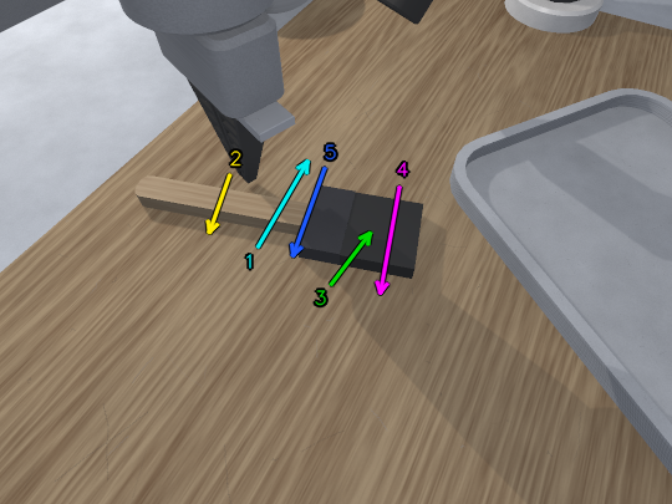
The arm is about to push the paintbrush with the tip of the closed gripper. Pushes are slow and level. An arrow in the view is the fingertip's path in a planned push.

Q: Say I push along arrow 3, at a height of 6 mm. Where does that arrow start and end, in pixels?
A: From (331, 284) to (370, 233)

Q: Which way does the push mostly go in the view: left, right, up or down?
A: up

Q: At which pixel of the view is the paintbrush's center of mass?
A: (305, 219)

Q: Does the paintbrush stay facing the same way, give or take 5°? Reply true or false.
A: false
